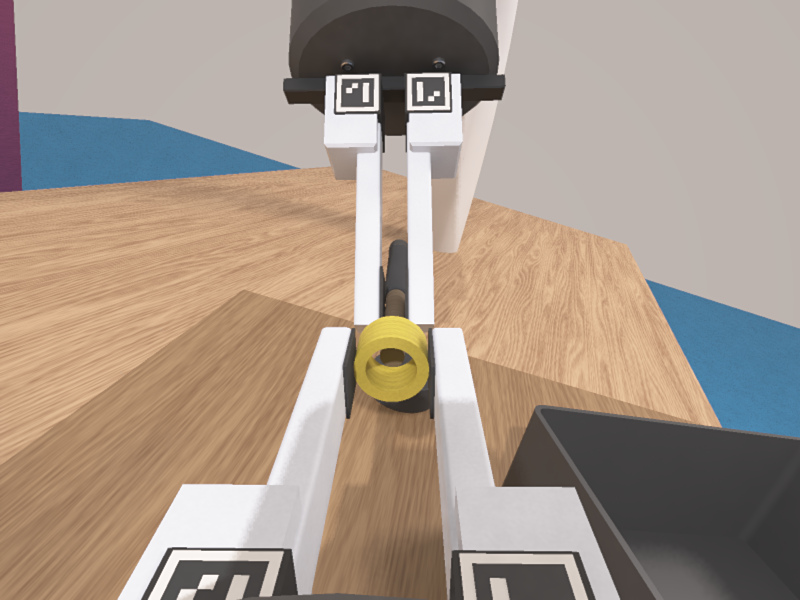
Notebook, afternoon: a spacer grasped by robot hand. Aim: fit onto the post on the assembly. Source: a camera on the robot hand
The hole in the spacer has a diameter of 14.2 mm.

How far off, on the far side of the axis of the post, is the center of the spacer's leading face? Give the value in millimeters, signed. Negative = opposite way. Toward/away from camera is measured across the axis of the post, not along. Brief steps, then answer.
Leading end at (392, 346), post at (392, 356)
Gap along the axis ≈ 0.3 mm
Pushed straight on, it lands at (392, 346)
Its miss has a component of 10.1 px nearer to the camera
Scale that way ≈ 2.88 px/mm
Offset = 10.1 / 2.88 = 3.5 mm
Answer: -3.5
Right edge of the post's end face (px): (404, 357)
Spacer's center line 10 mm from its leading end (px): (391, 364)
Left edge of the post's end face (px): (379, 355)
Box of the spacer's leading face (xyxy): [358, 316, 427, 376]
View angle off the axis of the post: 31 deg
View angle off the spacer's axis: 30 deg
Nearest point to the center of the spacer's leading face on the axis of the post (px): (392, 356)
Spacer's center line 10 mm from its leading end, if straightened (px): (391, 364)
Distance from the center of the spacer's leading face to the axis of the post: 3.5 mm
